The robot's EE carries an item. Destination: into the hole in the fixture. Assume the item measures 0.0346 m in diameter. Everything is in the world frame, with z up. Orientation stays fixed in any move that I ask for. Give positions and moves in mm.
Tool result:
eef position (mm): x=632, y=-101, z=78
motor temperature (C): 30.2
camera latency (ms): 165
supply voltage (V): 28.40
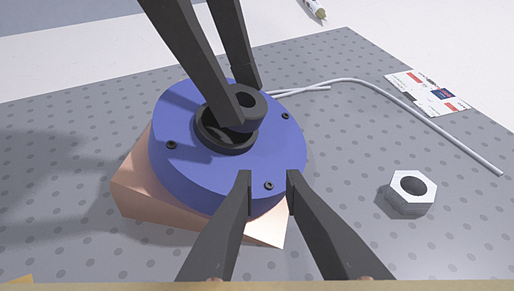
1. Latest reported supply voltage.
28.40 V
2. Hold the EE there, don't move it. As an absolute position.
x=632, y=-101, z=78
